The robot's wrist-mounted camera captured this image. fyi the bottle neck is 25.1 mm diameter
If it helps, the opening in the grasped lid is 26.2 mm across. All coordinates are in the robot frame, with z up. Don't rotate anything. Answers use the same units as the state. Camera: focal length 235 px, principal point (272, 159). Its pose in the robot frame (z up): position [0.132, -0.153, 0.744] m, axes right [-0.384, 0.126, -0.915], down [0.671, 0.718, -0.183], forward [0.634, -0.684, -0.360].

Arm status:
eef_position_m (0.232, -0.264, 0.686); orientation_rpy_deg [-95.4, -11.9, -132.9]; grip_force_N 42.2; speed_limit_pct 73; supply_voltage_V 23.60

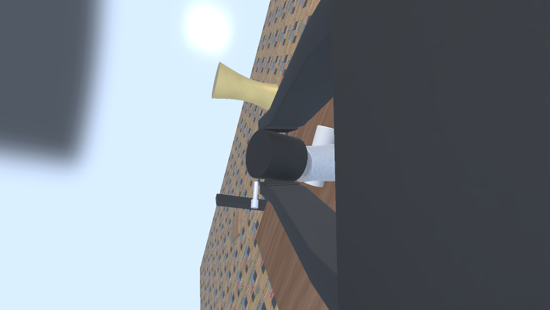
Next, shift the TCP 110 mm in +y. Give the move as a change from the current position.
(0.000, 0.110, 0.000)
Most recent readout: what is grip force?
42.2 N
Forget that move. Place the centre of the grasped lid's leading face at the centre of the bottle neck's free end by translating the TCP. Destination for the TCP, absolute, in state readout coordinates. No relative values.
(0.233, -0.262, 0.680)
